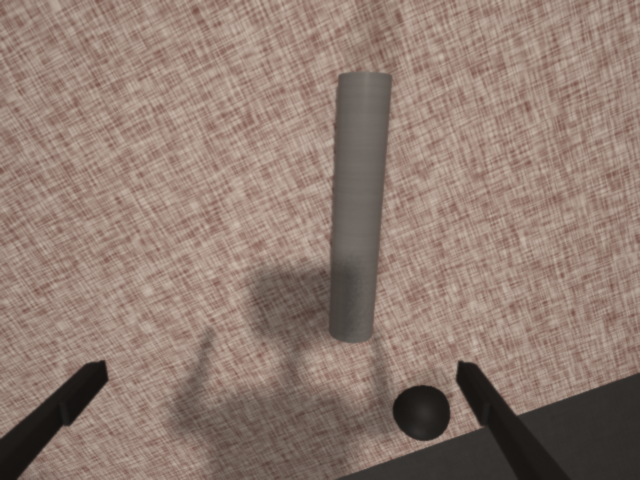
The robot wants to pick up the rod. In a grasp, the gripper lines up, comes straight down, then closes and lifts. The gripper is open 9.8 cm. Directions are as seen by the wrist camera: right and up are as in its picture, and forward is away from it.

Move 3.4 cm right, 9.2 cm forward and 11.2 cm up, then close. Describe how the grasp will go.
It's held firmly, and lifts cleanly.

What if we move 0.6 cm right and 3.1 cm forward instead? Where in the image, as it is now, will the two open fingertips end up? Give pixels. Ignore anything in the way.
(173, 339) and (439, 339)

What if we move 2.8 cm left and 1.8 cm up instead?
(7, 305) and (356, 306)
